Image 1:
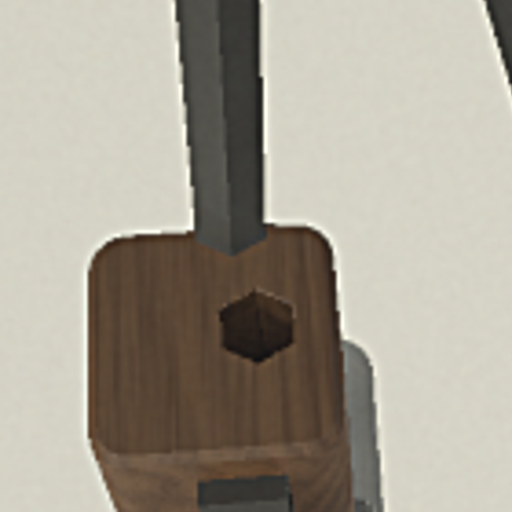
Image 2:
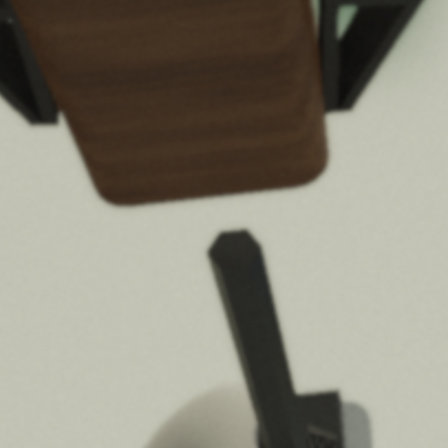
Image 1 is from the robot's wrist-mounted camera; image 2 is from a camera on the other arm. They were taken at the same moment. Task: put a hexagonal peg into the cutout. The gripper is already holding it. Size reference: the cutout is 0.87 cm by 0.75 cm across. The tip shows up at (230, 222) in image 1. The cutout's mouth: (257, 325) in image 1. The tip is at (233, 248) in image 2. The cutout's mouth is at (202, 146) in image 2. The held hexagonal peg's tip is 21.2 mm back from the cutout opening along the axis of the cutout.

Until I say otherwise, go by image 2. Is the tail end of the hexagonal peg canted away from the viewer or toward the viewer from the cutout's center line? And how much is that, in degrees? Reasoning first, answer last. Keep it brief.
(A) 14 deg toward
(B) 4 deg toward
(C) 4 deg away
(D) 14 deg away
Tip at (233, 248)
50 mm back along its center line: (283, 436)
If it were straight, that would be at (283, 420)
The difference has a component of 15.9 px toward the viewer
At about 5.2 px/mm, that's 15.9 / 5.2 = 3.1 mm
Its tail end leans asin(3.1 / 50) = 4° that way, so its tip points away from the viewer
Answer: B

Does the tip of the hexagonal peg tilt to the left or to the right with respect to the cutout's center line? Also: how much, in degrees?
Right, 1 deg
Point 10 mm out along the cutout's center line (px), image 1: (248, 279)
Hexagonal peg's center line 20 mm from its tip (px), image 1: (223, 100)
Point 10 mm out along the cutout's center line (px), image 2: (218, 200)
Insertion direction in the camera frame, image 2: [-0.08, -0.44, -0.90]
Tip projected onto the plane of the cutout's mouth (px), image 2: (202, 141)
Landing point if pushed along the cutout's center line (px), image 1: (249, 326)
